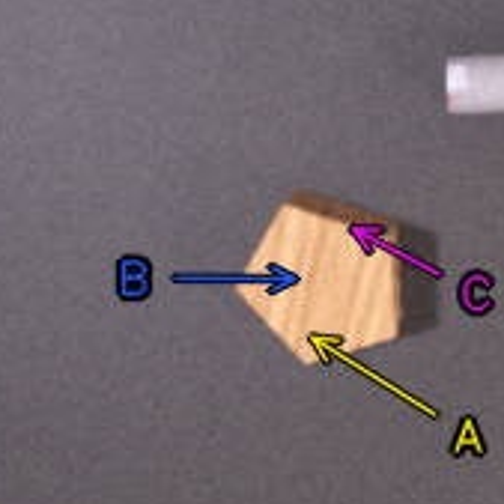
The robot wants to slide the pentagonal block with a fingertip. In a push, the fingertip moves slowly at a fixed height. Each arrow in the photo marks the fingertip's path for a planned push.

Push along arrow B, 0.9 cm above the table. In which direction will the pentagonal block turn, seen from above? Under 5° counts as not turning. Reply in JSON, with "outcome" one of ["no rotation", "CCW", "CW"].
{"outcome": "no rotation"}
